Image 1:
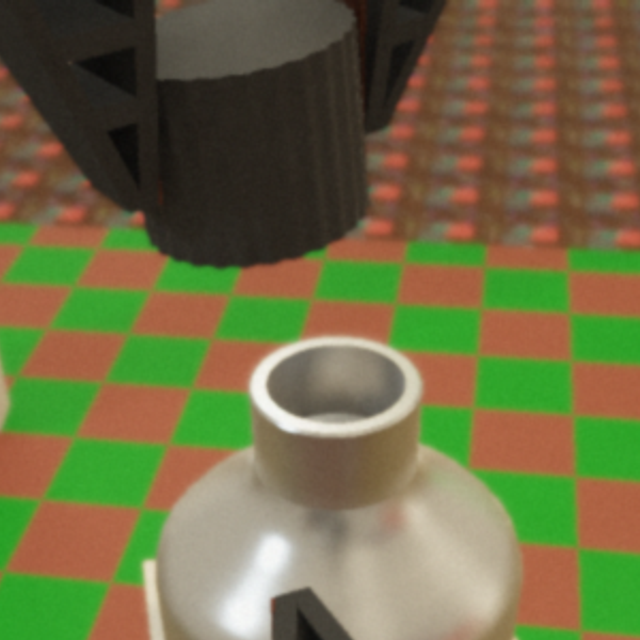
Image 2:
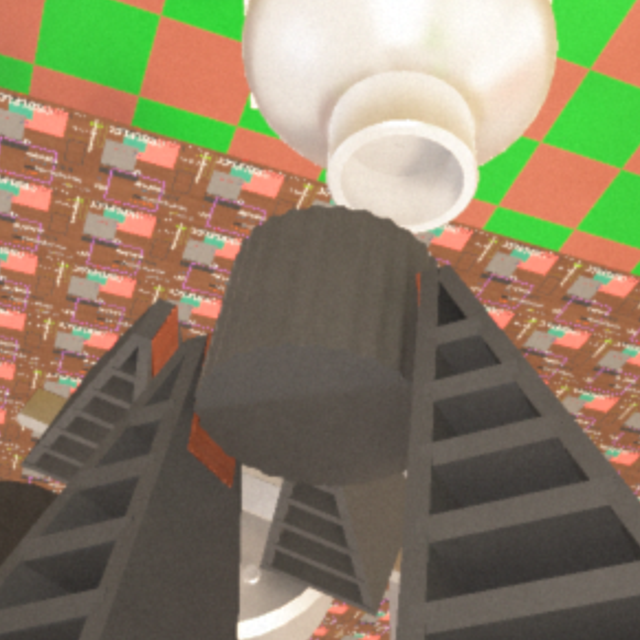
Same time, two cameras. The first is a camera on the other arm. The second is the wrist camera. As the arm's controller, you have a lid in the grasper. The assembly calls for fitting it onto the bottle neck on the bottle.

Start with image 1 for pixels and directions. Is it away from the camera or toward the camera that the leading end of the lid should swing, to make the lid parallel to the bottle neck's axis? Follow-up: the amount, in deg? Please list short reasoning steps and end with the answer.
Leading end at (257, 213)
20 mm back along its center line: (237, 81)
If it were straight, that would be at (249, 80)
The difference has a component of 0.5 px away from the camera
At about 2.56 px/mm, that's 0.5 / 2.56 = 0.2 mm
Its back end leans asin(0.2 / 20) = 1° that way, so its leading end points toward the camera
=> 1° away
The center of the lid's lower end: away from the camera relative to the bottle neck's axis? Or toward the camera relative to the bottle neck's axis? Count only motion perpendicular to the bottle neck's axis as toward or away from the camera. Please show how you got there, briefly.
Image 1: leading end at (257, 213), bottle neck at (335, 382)
Image 2: leading end at (338, 282), bottle neck at (402, 182)
Let g be the gap along the axis, d the offset away from image 1's camera, and s the offset to the right in image 1
s ≈ -11.6 mm
In image 1 it looks 25.5 mm out along the axis: 0.83 g + 0.56 d + 0.02 s = 25.5
In image 2 it looks 16.0 mm out along the axis: 0.67 g - 0.72 d + 0.17 s = 16.0
Solving: g = 29.4 mm, d = 2.4 mm
=> away
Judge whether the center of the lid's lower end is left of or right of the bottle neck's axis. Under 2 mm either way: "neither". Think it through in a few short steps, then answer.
Leading end at (257, 213), bottle neck at (335, 382)
Gap along the axis ≈ 29.5 mm
Pushed straight on, it lands at (266, 376)
Its miss has a component of 68.9 px left
Scale that way ≈ 5.95 px/mm
Offset = 68.9 / 5.95 = 11.6 mm
=> left
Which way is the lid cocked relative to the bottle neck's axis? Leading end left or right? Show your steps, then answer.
Leading end at (257, 213)
20 mm back along its center line: (237, 81)
If it were straight, that would be at (249, 80)
The difference has a component of 12.2 px left
At about 7.14 px/mm, that's 12.2 / 7.14 = 1.7 mm
Its back end leans asin(1.7 / 20) = 5° that way, so its leading end points right
=> right
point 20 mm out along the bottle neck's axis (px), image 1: (334, 275)
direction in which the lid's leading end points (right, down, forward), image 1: [0.13, 0.75, 0.64]
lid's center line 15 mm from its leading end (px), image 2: (326, 356)
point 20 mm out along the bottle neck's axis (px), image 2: (403, 260)
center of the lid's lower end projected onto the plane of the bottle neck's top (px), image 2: (344, 163)
